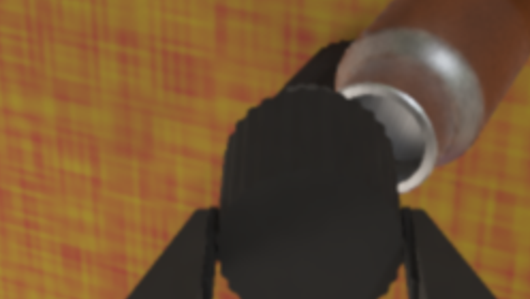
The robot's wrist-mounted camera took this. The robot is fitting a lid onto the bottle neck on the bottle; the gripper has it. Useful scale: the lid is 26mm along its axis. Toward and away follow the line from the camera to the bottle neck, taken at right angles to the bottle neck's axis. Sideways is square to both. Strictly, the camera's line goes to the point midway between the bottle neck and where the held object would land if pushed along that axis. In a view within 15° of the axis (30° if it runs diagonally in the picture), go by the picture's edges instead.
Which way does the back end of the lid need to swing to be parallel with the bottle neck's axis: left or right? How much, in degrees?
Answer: 19° left

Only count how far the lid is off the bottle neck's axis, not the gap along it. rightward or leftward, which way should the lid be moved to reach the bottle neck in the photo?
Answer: rightward

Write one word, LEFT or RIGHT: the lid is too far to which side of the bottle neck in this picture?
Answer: LEFT
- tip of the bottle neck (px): [376, 140]
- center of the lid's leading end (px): [309, 163]
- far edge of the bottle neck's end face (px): [345, 178]
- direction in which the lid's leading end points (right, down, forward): [0.00, -0.49, 0.87]
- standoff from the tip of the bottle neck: 14 mm
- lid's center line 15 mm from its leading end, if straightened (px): [273, 206]
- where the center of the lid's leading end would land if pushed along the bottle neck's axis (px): [340, 126]
